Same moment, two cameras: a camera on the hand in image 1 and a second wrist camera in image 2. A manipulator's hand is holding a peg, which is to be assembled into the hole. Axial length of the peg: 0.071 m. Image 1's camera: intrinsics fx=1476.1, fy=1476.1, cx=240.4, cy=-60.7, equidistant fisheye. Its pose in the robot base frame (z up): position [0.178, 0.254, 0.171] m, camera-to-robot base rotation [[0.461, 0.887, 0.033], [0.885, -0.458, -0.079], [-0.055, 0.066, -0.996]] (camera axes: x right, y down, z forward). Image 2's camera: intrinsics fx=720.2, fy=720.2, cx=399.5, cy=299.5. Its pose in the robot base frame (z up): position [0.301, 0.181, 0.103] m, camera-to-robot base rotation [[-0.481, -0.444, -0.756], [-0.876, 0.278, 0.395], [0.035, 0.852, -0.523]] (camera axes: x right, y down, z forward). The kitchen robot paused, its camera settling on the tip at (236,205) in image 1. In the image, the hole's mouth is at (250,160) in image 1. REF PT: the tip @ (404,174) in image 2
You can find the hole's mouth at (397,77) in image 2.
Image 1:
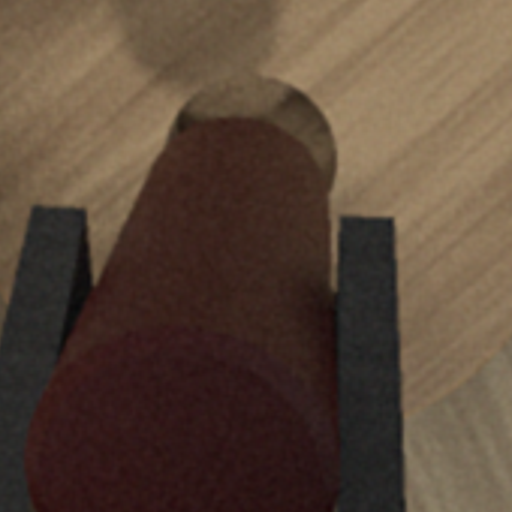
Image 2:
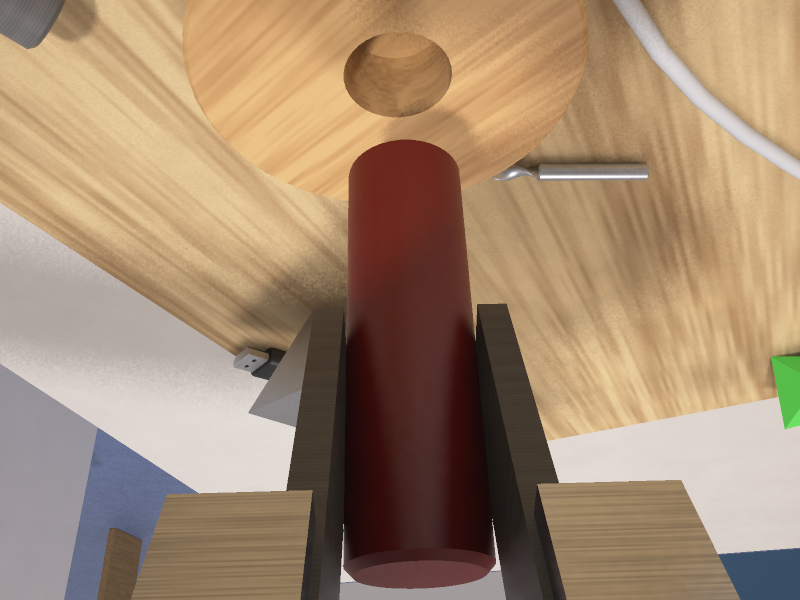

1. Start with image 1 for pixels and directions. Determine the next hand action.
It's lined up and straight, so push it straight in.
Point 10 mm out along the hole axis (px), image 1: (246,177)
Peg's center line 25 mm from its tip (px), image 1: (222,271)
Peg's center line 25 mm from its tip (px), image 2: (408,286)
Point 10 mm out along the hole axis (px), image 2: (399,112)
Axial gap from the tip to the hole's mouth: 25.8 mm
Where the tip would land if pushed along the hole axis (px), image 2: (399,79)
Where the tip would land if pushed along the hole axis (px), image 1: (247,156)
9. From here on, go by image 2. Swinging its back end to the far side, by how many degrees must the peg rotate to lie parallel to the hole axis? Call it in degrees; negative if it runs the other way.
0
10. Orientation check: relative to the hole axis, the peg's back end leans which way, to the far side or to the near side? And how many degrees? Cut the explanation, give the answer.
0 degrees
